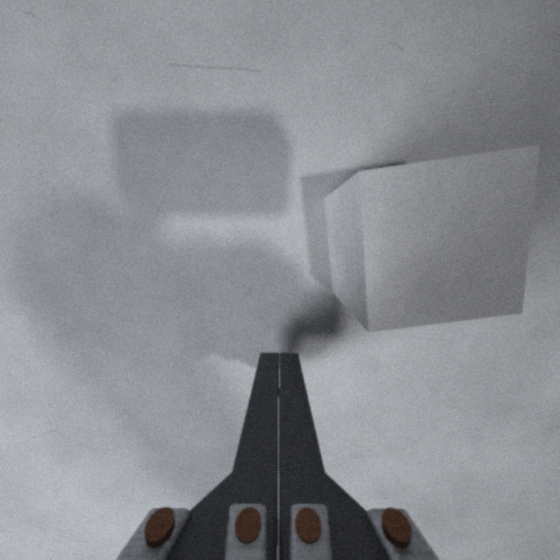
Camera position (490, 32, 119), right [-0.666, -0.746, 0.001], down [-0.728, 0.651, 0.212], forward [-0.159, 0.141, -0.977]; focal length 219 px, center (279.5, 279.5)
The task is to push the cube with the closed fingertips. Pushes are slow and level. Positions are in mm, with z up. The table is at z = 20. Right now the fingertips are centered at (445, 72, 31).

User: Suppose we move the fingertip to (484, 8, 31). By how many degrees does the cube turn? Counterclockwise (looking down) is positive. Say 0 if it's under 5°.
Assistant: -16
